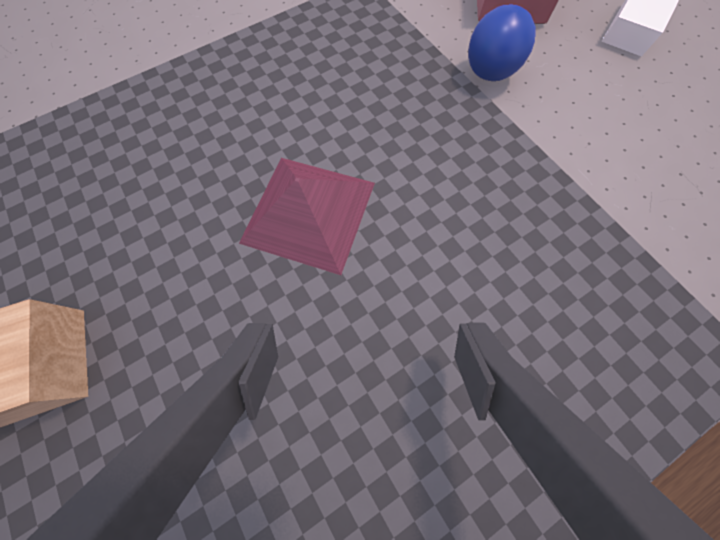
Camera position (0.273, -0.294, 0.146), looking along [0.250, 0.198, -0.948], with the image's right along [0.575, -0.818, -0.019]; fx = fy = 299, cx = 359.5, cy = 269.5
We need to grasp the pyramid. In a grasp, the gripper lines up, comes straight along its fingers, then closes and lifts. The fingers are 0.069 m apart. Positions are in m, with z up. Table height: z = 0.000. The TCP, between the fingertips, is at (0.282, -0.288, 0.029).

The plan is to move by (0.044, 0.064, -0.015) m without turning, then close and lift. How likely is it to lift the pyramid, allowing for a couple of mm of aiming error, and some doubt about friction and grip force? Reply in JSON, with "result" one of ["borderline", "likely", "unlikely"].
{"result": "unlikely"}

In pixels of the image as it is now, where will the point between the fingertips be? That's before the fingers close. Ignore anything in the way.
(312, 197)

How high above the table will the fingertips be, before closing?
0.014 m
